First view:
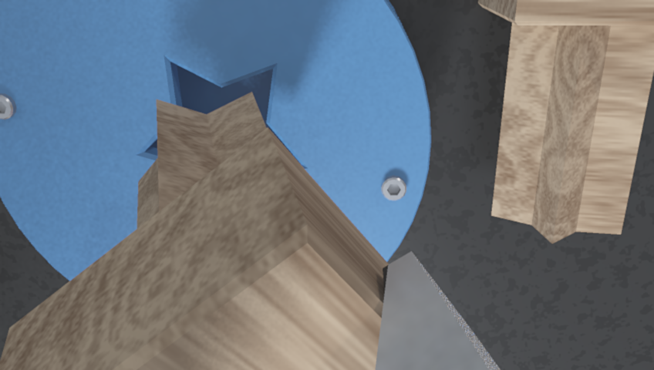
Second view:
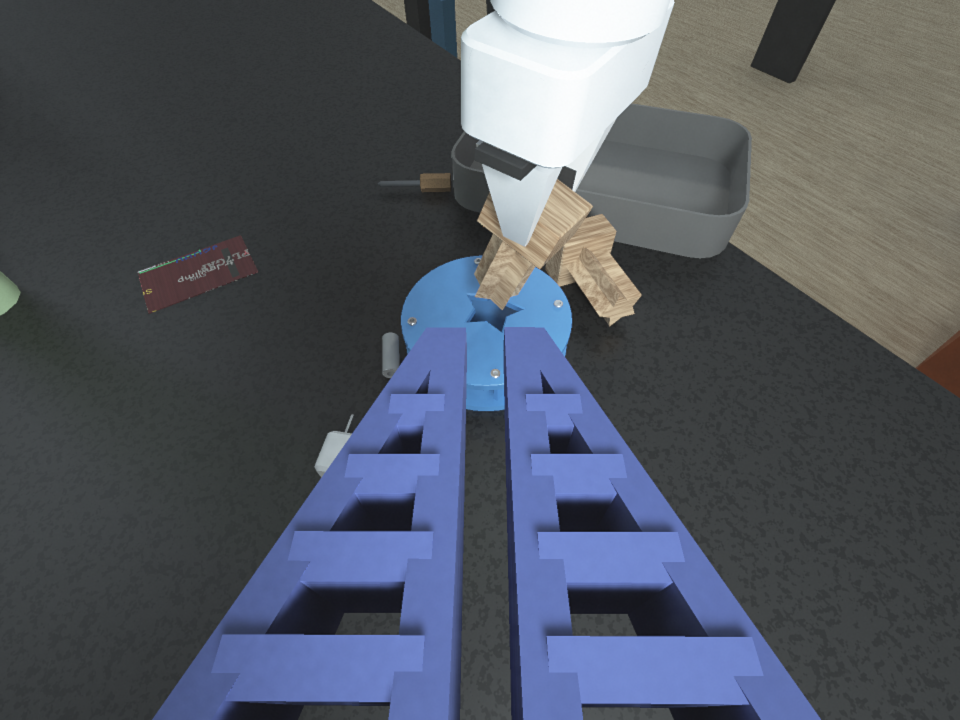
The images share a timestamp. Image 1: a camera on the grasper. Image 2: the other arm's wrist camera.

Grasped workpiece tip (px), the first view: (210, 153)
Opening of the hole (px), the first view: (221, 134)
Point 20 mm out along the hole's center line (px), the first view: (200, 161)
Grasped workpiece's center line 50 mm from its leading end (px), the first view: (238, 299)
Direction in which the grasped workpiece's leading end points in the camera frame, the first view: [-0.25, -0.49, 0.83]
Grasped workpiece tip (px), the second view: (494, 289)
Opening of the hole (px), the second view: (492, 307)
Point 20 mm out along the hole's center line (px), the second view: (492, 287)
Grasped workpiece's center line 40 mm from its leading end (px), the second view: (517, 246)
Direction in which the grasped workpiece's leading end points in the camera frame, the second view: [-0.33, 0.52, 0.79]
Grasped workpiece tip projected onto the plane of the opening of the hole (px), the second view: (493, 306)
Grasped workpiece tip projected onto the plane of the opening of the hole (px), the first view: (226, 131)
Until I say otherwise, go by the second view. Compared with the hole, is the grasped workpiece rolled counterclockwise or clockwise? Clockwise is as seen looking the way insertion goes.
Counterclockwise
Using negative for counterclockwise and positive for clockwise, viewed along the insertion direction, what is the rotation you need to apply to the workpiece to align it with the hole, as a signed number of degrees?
+3.1°
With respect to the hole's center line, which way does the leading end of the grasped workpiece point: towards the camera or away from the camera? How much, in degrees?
Away, 1.4°
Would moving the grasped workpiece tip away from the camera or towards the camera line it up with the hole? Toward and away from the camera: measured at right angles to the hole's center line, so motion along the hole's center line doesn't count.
Towards
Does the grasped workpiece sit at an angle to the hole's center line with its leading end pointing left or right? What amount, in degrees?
Left, 19.9°
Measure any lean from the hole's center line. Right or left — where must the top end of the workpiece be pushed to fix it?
It must be pushed to the left.
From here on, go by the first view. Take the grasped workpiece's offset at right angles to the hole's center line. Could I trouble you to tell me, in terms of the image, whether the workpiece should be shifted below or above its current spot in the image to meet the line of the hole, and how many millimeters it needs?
Below, 1 mm
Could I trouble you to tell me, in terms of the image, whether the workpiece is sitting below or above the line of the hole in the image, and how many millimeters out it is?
Above, 1 mm
